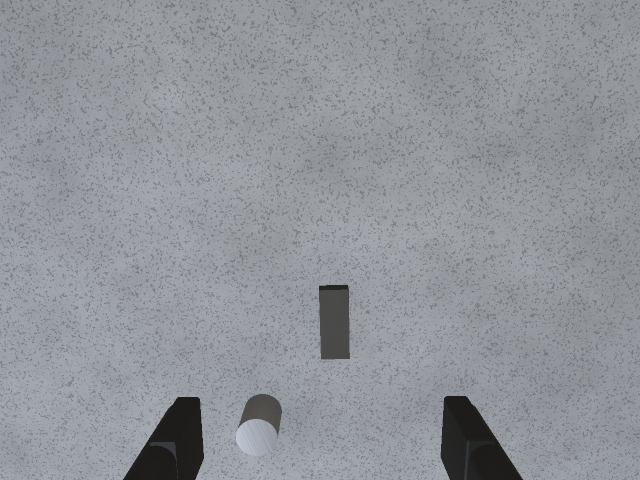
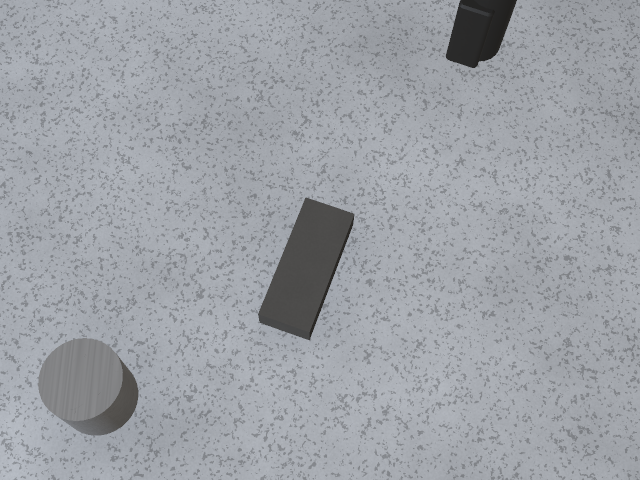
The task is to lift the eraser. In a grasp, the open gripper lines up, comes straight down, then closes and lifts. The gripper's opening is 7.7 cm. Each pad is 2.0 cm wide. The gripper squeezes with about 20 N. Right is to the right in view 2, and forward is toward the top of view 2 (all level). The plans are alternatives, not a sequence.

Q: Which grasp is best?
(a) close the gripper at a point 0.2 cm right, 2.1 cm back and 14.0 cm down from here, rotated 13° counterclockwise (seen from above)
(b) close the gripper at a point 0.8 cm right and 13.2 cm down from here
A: (a)

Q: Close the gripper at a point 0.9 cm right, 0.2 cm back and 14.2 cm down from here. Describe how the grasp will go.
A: It's held firmly, and lifts cleanly.

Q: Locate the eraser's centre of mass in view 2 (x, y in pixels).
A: [307, 267]

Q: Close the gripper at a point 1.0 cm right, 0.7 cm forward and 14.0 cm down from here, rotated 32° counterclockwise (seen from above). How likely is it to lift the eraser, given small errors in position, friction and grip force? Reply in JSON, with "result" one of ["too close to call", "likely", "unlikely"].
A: {"result": "unlikely"}

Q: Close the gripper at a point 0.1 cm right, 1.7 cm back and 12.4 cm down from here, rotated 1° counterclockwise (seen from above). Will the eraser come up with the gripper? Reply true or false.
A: false

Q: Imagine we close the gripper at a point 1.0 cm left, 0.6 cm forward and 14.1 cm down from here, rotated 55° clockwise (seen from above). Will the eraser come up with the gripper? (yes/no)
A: no

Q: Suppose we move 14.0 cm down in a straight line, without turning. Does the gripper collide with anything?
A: No.

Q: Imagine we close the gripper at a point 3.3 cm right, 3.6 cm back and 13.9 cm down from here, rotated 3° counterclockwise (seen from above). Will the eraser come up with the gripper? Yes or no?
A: No

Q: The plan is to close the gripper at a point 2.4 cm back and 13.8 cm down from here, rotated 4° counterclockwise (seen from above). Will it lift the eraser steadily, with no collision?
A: Yes.

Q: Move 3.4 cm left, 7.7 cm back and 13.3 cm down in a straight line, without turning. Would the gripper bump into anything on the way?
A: Yes

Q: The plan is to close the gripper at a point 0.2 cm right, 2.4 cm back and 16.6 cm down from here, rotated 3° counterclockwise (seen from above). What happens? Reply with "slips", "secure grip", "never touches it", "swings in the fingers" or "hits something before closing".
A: hits something before closing

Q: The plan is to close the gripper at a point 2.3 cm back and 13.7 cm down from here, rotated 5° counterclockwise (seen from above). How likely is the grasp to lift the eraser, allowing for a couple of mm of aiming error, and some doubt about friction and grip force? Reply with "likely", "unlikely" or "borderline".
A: likely

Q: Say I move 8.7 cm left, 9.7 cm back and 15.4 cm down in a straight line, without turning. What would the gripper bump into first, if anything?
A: The table

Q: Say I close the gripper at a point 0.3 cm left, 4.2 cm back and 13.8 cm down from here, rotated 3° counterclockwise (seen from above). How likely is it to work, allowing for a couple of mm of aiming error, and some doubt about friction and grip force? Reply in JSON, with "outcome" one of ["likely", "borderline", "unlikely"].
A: {"outcome": "likely"}
